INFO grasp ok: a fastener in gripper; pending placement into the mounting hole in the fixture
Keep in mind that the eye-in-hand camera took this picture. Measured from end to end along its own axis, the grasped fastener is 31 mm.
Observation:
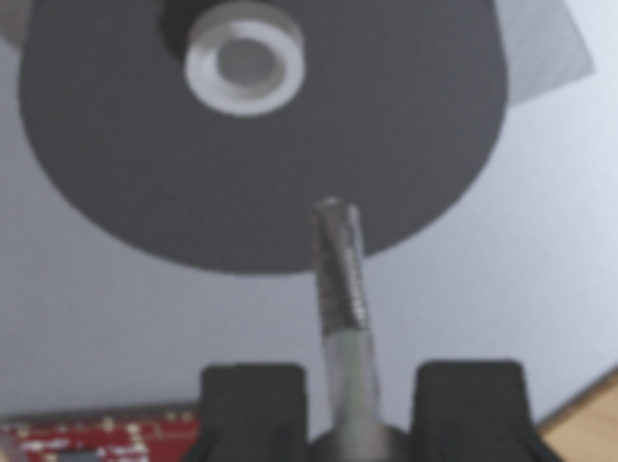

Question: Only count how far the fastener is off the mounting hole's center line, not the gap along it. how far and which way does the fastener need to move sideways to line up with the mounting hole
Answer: 9 mm left
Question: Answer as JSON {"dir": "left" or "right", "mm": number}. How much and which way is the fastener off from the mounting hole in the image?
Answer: {"dir": "right", "mm": 9}
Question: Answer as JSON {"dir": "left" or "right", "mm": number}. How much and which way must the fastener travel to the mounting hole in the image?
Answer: {"dir": "left", "mm": 9}
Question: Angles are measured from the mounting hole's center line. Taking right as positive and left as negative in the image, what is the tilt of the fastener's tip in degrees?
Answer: -3.3°
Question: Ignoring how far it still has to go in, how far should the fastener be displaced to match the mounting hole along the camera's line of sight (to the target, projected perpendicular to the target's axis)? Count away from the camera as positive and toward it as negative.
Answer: -8 mm
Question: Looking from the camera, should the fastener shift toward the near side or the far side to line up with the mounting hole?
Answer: Near side
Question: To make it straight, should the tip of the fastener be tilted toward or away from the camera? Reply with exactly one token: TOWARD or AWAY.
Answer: AWAY
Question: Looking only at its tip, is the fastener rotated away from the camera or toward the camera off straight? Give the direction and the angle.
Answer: Toward the camera, 5.5°
